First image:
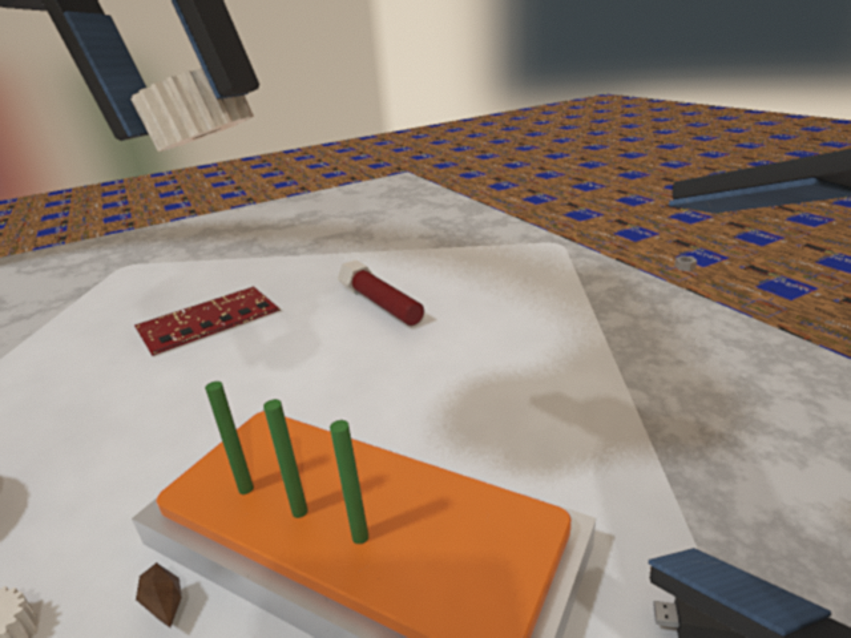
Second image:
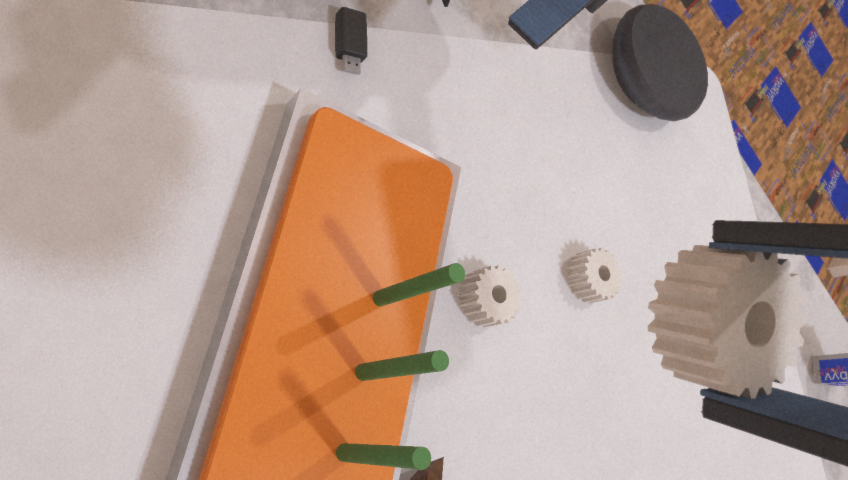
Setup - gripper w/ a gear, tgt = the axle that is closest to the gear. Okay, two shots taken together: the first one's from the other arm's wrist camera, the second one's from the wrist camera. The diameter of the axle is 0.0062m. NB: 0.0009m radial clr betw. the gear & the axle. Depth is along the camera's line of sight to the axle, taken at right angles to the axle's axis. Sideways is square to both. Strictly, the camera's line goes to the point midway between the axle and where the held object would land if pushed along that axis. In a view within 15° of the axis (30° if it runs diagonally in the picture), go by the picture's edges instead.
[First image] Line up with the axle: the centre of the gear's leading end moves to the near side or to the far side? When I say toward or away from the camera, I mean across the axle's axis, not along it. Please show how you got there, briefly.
The first image: leading end at [207, 133], axle at [272, 404]
The second image: leading end at [697, 312], axle at [440, 360]
Let g be the gap along the axis, d the offset away from the first image's camera, and s the offset to the right in the first image
s ≈ 1.2 mm
In the first image it looks 71.9 mm out along the axis: 0.83 g + 0.57 d = 71.9
In the second image it looks 49.1 mm out along the axis: 0.55 g - 0.74 d - 0.38 s = 49.1
Solving: g = 87.8 mm, d = -1.7 mm
=> far side
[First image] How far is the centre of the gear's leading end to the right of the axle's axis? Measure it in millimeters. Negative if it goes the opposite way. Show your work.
Leading end at [207, 133], axle at [272, 404]
Gap along the axis ≈ 88.3 mm
Pushed straight on, it lands at [276, 406]
Its miss has a component of 3.6 px right
Scale that way ≈ 3.11 px/mm
Offset = 3.6 / 3.11 = 1.2 mm
=> 1.2
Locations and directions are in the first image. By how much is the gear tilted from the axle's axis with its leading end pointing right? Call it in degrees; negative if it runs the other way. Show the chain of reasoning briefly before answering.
Leading end at [207, 133]
10 mm back along its center line: [188, 94]
If it were straight, that would be at [196, 92]
The difference has a component of 8.6 px left
At about 4.18 px/mm, that's 8.6 / 4.18 = 2.1 mm
Its back end leans asin(2.1 / 10) = 12° that way, so its leading end points right
=> 12
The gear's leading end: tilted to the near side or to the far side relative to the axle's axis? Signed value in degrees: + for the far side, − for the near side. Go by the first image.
-12
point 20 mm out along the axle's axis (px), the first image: [259, 354]
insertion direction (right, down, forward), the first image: [0.08, 0.87, 0.48]
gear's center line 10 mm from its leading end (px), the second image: [744, 321]
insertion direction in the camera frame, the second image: [-0.52, 0.23, 0.82]
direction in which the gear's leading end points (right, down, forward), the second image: [-0.47, -0.05, 0.88]
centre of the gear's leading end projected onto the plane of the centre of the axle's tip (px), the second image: [441, 354]
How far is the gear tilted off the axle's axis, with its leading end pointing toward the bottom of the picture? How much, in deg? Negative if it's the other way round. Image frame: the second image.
-16
